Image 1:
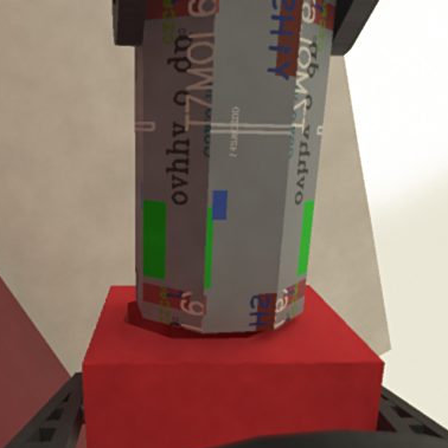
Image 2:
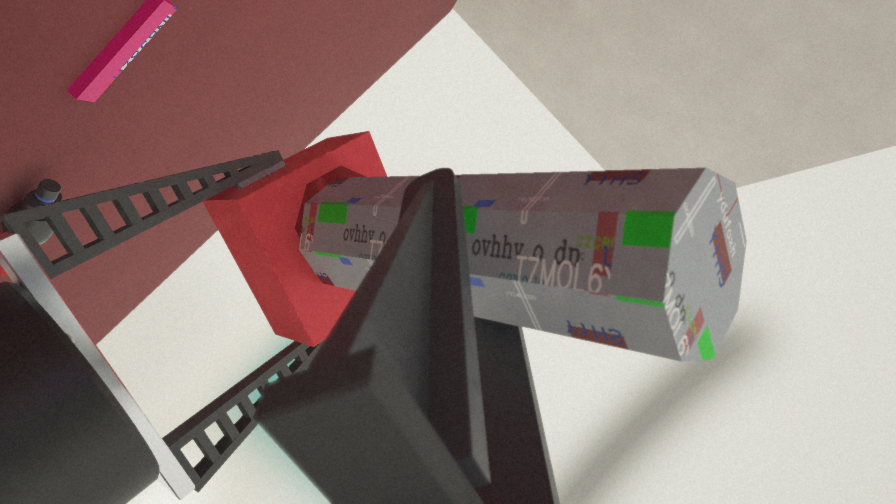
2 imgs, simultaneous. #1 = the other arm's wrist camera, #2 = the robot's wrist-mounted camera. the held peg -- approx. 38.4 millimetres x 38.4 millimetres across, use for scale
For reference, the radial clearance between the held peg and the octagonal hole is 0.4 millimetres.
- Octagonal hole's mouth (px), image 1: (203, 311)
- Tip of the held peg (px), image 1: (216, 304)
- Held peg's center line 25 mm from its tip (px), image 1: (221, 201)
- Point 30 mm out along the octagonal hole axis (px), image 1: (205, 189)
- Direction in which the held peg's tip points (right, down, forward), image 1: [-0.02, 0.94, 0.35]
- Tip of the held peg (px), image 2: (347, 233)
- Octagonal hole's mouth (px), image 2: (345, 222)
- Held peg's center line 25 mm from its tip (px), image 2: (389, 237)
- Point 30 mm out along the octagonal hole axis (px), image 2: (396, 223)
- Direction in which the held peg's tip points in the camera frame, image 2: [-0.69, -0.08, 0.72]
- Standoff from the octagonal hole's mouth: 2.7 mm
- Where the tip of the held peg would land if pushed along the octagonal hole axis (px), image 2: (343, 233)
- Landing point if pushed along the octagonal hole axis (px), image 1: (216, 314)
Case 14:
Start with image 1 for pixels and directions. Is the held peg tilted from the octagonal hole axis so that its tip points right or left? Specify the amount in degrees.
Left, 1°
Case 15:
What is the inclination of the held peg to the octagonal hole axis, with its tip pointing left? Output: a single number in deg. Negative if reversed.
+1
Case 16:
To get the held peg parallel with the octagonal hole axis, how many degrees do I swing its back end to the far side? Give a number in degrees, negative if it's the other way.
+1
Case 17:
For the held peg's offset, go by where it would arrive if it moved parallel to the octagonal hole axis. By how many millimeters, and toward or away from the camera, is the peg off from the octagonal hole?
2.4 mm toward the camera.
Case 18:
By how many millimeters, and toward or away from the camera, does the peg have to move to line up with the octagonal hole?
2.4 mm away from the camera.
